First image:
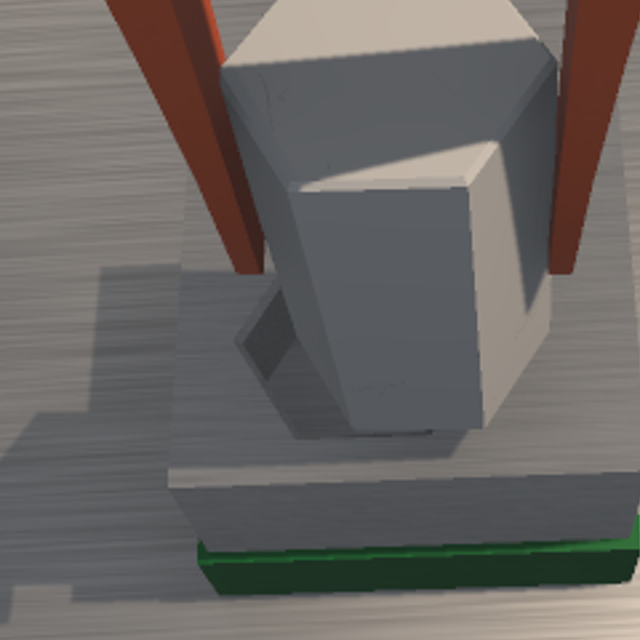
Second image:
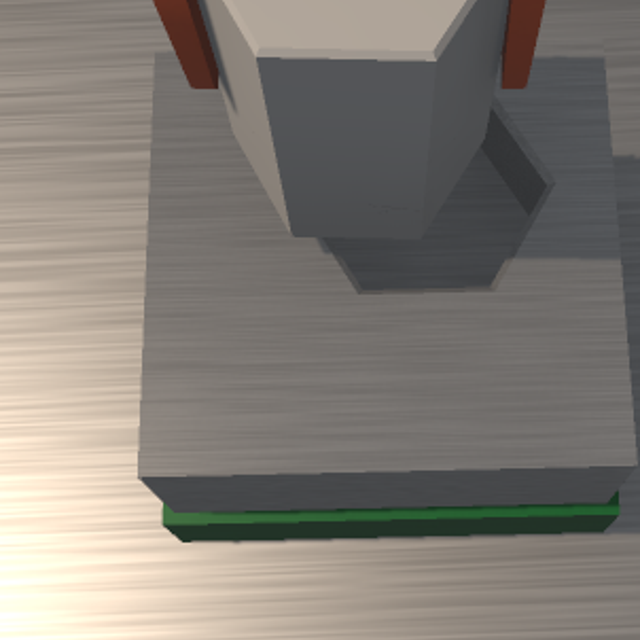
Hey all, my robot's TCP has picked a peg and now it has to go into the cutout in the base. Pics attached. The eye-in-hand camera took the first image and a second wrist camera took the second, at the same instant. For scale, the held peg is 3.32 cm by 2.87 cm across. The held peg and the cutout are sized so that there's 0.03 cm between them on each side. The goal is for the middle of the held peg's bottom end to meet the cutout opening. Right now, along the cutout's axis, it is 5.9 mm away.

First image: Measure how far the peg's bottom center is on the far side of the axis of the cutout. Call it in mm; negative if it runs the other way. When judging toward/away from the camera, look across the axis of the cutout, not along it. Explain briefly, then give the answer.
The first image: bottom at x=422, y=336, cutout at x=363, y=334
The second image: bottom at x=359, y=137, cutout at x=423, y=185
Let g be the gap along the axis, d the offset away from the first image's camera, and s the offset to the right in the first image
s ≈ 7.8 mm
In the first image it looks -1.6 mm out along the axis: 0.53 g + 0.85 d - 0.04 s = -1.6
In the second image it looks 6.1 mm out along the axis: 0.45 g - 0.88 d - 0.15 s = 6.1
Solving: g = 5.9 mm, d = -5.2 mm
=> -5.2
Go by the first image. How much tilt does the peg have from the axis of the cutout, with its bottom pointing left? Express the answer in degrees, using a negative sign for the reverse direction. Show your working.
Bottom at x=422, y=336
30 mm back along its center line: x=399, y=176
If it were straight, that would be at x=406, y=186
The difference has a component of 5.4 px left
At about 9.34 px/mm, that's 5.4 / 9.34 = 0.6 mm
Its tail end leans asin(0.6 / 30) = 1° that way, so its bottom points right
=> -1
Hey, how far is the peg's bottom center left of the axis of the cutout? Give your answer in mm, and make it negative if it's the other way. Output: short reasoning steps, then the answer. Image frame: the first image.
Bottom at x=422, y=336, cutout at x=363, y=334
Gap along the axis ≈ 5.9 mm
Pushed straight in, it lands at x=424, y=359
Its miss has a component of 57.4 px right
Scale that way ≈ 7.31 px/mm
Offset = 57.4 / 7.31 = 7.9 mm
=> -7.9
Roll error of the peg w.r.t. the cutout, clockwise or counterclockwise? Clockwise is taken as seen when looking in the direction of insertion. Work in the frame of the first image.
clockwise
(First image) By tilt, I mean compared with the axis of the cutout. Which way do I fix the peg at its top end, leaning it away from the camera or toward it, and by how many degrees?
Toward the camera, 3°
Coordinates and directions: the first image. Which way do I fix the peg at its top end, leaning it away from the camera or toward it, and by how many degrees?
Toward the camera, 3°
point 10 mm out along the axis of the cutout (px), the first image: x=355, y=293
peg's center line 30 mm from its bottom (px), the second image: x=354, y=9
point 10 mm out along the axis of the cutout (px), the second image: x=424, y=149
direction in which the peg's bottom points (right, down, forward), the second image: [-0.01, 0.23, 0.97]
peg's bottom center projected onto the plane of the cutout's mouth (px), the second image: x=361, y=159
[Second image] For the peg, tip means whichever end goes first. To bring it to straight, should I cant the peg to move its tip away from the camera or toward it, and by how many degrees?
Tip toward the camera, 3°
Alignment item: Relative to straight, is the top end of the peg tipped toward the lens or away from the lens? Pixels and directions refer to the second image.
The top end is tipped 3° toward the lens.
